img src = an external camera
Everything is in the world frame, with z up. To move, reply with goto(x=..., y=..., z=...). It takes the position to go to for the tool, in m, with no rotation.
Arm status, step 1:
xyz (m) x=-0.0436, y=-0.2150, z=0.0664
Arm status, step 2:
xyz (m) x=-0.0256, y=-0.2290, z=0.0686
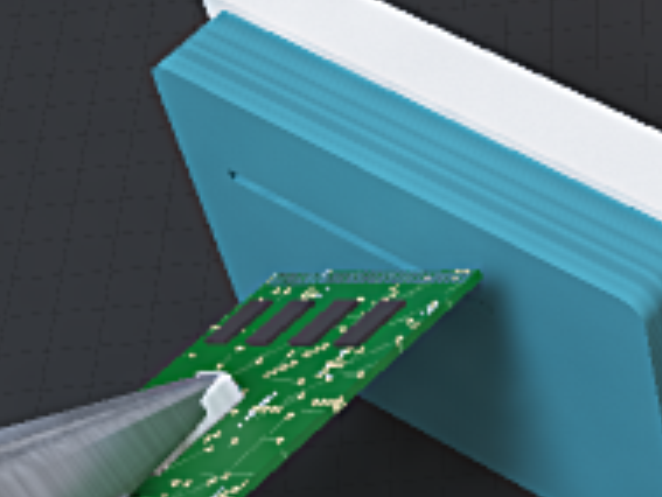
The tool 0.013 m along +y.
goto(x=-0.0256, y=-0.2160, z=0.0686)
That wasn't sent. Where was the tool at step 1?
x=-0.0436, y=-0.2150, z=0.0664
